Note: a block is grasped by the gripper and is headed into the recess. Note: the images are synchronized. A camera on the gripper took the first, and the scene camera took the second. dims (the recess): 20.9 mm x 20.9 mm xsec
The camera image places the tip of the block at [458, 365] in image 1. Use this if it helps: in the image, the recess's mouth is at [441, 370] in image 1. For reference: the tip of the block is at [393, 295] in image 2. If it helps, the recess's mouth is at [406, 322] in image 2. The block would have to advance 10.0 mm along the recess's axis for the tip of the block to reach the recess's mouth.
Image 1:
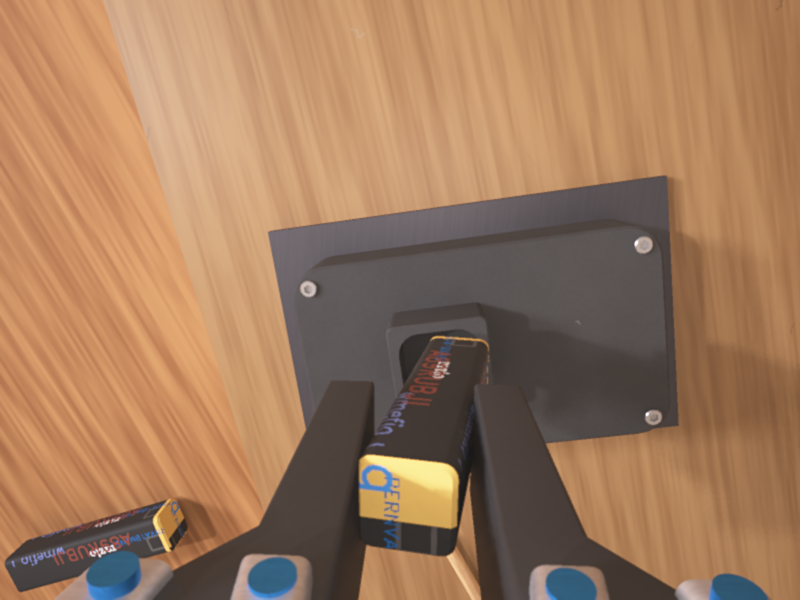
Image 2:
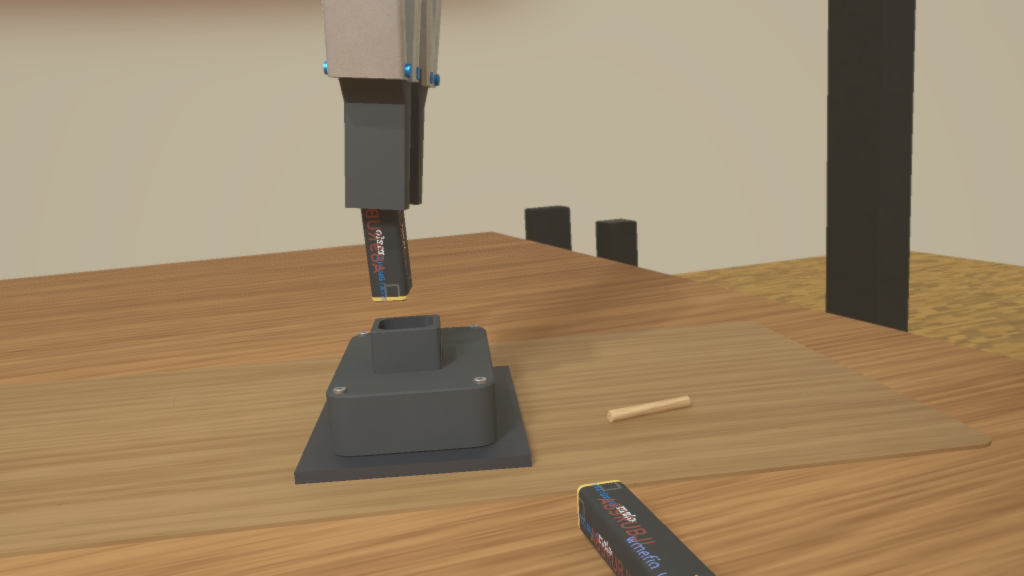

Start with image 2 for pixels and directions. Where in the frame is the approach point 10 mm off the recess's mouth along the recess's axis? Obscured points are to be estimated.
[404, 297]
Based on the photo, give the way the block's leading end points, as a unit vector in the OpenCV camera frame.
[0.08, 0.94, 0.33]
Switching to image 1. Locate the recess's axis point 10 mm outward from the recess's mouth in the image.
[442, 385]
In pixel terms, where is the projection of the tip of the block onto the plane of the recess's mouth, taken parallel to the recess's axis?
[456, 352]
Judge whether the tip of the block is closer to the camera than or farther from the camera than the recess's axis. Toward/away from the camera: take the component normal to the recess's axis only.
closer
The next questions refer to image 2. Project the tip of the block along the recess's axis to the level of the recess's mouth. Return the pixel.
[395, 321]
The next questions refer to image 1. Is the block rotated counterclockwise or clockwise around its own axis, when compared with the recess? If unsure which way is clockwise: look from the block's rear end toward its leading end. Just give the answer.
clockwise
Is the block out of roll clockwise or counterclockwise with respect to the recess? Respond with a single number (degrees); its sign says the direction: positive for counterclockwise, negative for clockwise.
-9
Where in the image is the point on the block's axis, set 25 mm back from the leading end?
[443, 406]
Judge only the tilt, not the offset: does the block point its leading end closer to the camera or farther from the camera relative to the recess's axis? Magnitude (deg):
1 degree farther
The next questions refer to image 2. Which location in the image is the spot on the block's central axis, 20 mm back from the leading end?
[387, 246]
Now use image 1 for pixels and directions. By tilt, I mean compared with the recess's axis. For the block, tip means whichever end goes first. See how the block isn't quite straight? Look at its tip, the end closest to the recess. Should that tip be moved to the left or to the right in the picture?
Left
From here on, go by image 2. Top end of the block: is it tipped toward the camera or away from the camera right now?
toward
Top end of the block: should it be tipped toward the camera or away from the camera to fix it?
away
